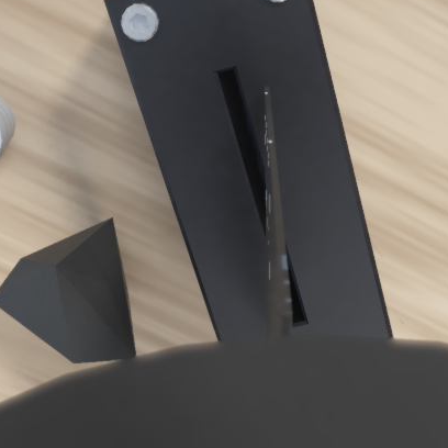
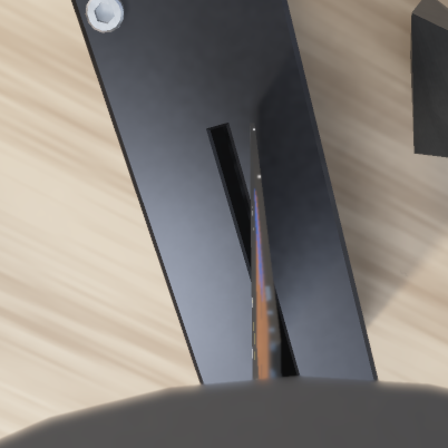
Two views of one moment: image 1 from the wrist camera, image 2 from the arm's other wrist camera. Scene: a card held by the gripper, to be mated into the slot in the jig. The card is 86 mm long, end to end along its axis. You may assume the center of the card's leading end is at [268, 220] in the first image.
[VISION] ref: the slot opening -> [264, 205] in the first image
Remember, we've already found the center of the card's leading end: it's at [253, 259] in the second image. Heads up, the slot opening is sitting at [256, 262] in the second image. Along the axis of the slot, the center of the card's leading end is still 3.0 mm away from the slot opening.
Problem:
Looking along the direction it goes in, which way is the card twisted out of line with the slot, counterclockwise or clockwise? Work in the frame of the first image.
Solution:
It's twisted 14° clockwise out of line.
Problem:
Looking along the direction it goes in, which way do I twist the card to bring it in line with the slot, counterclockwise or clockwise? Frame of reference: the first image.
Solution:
Twist it 14° counterclockwise.
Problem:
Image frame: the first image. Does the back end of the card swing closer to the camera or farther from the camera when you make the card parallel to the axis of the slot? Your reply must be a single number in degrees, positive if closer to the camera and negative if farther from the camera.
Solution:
0
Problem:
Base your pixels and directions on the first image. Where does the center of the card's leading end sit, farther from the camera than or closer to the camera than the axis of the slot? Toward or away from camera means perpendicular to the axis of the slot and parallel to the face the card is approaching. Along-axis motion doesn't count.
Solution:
farther
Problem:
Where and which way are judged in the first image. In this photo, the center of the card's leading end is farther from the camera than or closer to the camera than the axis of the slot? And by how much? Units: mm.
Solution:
farther, 1.9 mm
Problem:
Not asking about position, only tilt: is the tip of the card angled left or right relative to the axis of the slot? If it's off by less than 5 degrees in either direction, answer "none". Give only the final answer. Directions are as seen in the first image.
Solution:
none
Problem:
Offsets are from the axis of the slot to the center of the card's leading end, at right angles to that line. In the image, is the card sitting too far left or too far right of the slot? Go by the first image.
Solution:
Right
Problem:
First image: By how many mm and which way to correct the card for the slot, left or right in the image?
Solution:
0.6 mm left
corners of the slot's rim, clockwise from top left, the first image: [217, 74], [233, 69], [305, 322], [290, 325]
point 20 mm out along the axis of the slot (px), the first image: [266, 247]
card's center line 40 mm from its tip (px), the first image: [273, 320]
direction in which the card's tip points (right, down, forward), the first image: [0.02, -0.40, 0.92]
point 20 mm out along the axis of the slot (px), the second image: [259, 305]
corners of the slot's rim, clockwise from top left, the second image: [210, 130], [226, 126], [297, 378], [283, 382]
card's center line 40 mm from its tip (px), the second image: [260, 358]
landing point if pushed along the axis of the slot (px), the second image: [253, 253]
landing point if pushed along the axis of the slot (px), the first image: [267, 214]
